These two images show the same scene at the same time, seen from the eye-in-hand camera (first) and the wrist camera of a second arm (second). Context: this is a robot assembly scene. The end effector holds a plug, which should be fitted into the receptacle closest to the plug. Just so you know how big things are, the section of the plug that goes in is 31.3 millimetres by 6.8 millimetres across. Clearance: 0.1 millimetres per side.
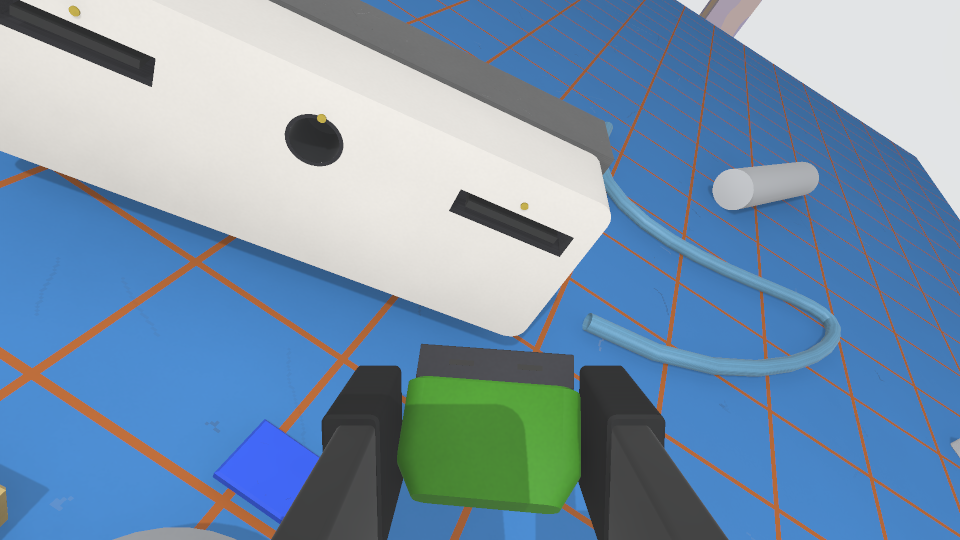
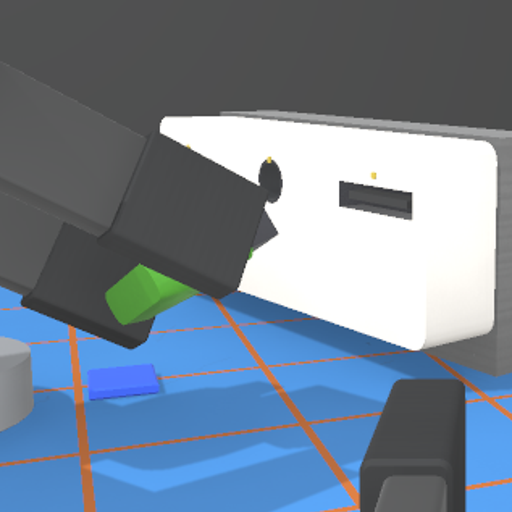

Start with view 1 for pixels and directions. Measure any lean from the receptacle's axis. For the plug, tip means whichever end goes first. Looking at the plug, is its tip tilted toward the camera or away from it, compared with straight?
toward
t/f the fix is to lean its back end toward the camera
true
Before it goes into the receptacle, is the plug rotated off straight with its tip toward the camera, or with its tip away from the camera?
It's rotated with its tip toward the camera.
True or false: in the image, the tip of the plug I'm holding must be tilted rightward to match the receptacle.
False
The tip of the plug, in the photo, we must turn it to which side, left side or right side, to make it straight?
left
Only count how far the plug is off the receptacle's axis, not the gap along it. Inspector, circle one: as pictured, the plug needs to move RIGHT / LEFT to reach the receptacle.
Right
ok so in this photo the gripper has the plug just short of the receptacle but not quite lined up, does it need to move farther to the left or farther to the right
farther to the right
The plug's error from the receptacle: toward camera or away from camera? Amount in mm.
Away from camera, 6 mm.
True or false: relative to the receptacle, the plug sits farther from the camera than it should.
True
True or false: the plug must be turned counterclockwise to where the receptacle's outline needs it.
False
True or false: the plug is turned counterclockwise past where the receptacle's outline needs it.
True
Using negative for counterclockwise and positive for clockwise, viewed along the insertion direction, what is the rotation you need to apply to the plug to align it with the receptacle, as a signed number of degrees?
+26.0°
